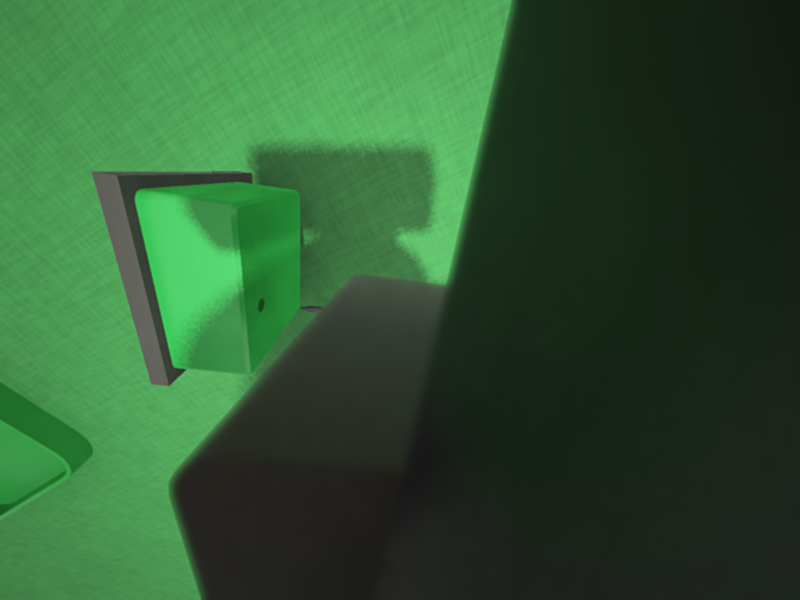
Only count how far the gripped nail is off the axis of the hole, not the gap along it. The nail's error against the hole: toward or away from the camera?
Away
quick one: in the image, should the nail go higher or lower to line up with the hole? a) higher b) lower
b
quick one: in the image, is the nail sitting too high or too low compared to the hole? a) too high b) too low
a
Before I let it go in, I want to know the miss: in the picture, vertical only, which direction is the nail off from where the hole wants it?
Up
